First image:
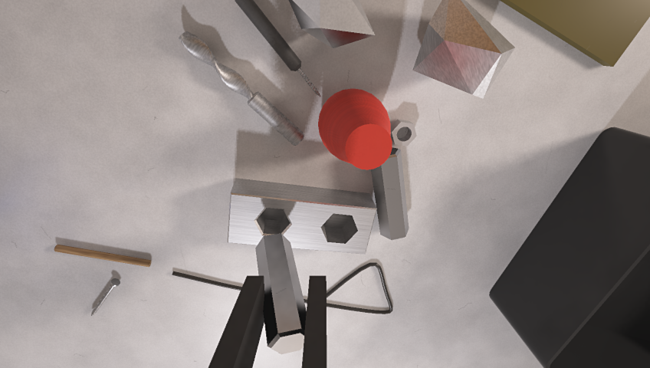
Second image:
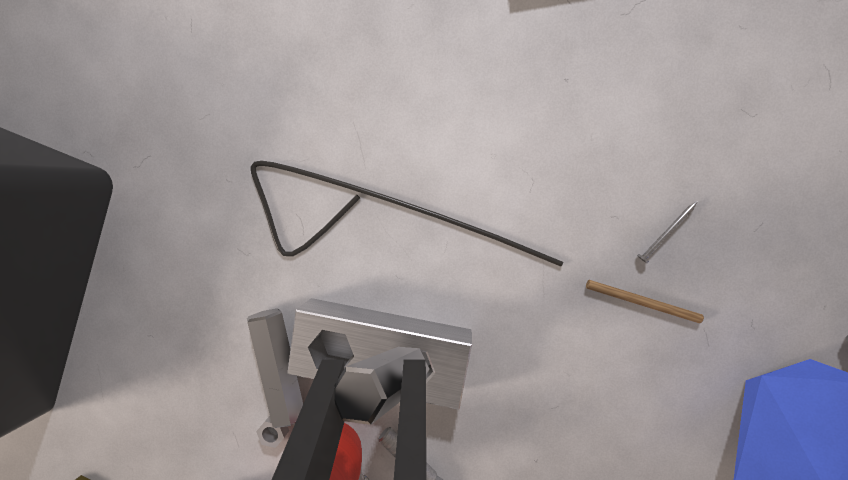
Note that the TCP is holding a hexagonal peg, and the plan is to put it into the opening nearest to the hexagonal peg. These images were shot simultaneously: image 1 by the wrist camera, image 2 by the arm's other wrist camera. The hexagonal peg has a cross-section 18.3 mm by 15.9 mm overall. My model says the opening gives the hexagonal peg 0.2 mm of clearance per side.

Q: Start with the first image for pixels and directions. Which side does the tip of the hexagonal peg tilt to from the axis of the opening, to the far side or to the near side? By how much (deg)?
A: 13 degrees to the near side
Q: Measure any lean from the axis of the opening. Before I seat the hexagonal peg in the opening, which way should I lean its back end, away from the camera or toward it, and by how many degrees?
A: Toward the camera, by 13 degrees.
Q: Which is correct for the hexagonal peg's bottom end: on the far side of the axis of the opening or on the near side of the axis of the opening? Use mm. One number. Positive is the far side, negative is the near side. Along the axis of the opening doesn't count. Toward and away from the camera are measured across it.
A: +5.8
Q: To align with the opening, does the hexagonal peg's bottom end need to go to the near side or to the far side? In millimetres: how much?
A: 5.8 mm to the near side
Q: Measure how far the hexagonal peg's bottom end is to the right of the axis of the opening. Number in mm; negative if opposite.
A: +0.8
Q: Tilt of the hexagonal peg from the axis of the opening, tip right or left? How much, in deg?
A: 11 degrees left
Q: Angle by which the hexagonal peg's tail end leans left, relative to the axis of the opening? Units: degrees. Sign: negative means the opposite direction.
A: -11
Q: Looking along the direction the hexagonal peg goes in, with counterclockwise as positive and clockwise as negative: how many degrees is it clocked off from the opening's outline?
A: 9°
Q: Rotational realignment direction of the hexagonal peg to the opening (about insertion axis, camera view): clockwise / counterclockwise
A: clockwise
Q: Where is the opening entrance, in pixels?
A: (273, 222)
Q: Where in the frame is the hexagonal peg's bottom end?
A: (272, 243)
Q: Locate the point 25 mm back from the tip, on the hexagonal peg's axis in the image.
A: (279, 282)
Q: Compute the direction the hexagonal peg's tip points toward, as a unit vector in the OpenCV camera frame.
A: [-0.25, -0.60, 0.76]
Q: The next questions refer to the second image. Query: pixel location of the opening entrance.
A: (412, 368)
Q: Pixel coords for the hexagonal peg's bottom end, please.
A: (408, 366)
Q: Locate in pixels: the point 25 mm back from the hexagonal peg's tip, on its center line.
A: (389, 377)
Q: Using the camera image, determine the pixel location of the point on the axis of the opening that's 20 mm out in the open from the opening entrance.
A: (406, 389)
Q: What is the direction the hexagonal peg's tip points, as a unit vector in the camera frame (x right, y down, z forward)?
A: [0.25, 0.12, 0.96]
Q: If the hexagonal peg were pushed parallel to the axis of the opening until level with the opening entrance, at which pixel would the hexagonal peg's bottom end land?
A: (412, 355)
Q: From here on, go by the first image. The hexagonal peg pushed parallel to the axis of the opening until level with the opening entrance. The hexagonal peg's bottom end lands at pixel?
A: (273, 231)
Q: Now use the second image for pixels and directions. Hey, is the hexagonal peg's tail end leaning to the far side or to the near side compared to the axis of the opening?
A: near side
